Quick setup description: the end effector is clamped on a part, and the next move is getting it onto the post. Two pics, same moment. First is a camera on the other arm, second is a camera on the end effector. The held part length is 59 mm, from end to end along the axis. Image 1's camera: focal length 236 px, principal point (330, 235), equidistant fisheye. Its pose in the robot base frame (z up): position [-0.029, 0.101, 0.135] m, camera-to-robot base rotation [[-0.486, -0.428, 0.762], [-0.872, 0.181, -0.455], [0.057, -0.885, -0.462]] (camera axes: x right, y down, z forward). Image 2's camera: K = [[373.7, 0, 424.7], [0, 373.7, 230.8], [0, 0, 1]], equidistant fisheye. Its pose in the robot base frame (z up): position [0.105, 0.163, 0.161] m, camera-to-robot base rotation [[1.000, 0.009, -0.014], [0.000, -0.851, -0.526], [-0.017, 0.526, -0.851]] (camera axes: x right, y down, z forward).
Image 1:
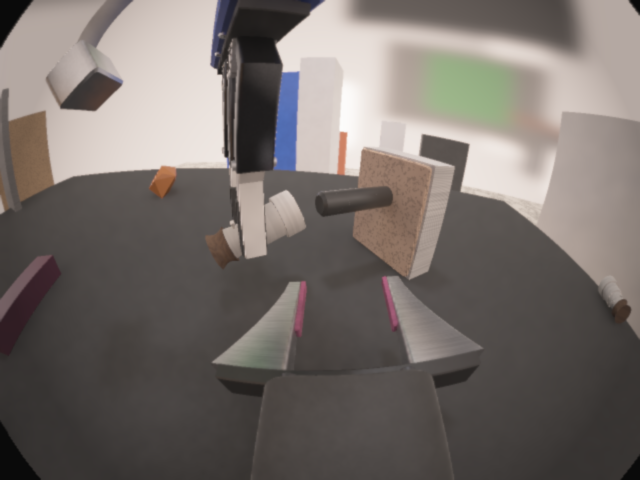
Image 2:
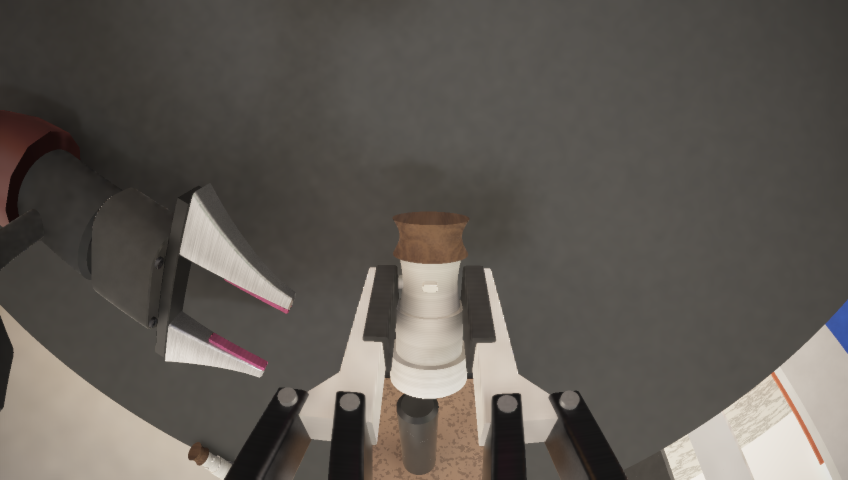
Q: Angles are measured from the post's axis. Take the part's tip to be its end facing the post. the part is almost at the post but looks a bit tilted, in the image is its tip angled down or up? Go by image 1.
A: its tip is angled up.

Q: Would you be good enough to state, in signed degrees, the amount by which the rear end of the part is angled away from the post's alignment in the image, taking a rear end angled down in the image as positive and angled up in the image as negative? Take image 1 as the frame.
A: +18°

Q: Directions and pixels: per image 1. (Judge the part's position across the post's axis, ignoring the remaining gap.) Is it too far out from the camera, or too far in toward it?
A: Too far out from the camera, 5 mm.

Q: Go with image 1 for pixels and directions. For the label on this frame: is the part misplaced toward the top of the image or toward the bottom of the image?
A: Bottom

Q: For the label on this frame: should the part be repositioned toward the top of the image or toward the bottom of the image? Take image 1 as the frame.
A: Top

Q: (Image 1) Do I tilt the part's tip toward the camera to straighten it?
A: No.

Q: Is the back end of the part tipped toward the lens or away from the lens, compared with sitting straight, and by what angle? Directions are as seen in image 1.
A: Away from the lens, 8°
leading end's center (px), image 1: (295, 209)
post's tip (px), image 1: (319, 204)
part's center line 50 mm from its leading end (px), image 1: (226, 245)
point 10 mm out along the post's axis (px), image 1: (305, 206)
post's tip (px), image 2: (417, 403)
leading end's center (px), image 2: (428, 376)
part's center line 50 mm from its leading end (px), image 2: (430, 244)
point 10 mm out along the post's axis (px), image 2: (417, 390)
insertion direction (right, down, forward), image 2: [0.00, 0.85, 0.53]
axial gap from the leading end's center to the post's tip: 15 mm
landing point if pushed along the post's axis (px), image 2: (428, 398)
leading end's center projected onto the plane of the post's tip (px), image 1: (316, 206)

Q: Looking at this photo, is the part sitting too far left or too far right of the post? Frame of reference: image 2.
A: It's sitting too far right.
